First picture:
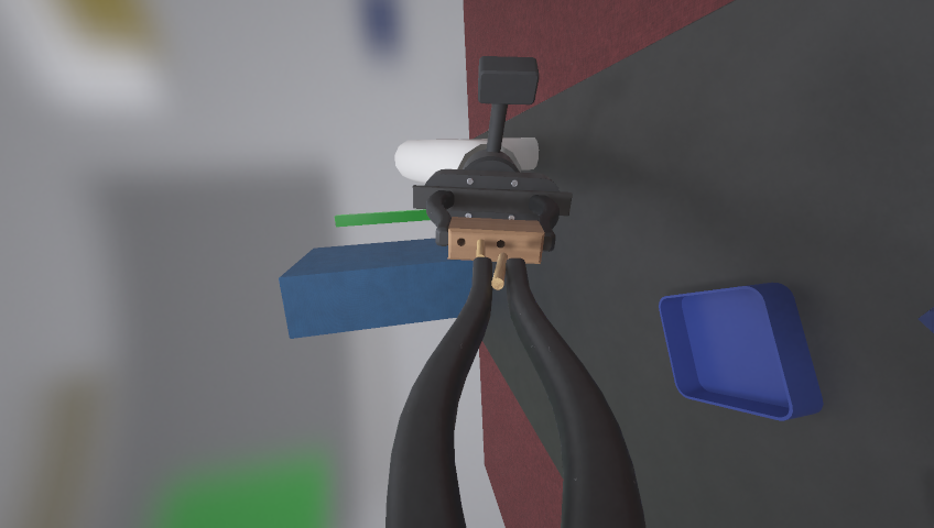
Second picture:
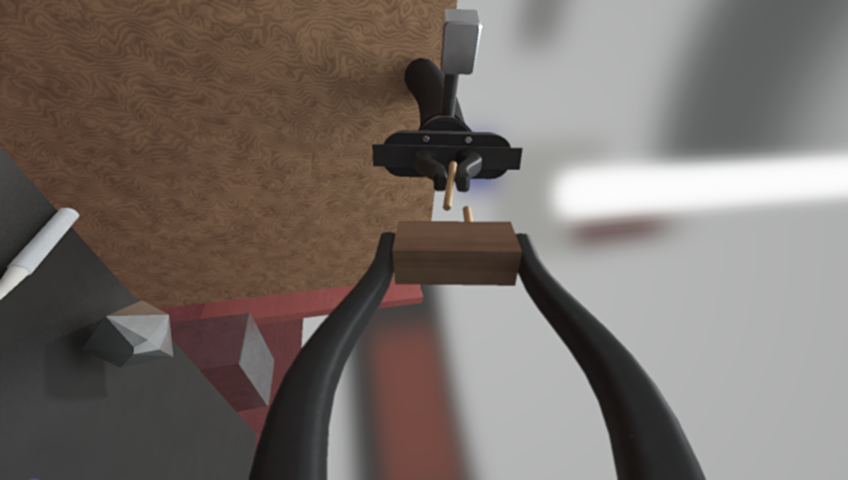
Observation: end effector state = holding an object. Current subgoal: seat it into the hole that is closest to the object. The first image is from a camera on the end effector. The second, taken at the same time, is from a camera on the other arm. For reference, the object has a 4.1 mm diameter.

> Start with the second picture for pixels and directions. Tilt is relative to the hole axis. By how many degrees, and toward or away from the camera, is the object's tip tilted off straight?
9 degrees, away from the camera.
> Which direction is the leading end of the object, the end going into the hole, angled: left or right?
left
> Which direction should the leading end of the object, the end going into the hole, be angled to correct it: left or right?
right
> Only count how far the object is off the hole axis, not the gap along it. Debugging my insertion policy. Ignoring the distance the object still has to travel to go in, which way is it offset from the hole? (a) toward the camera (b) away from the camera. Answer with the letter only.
a
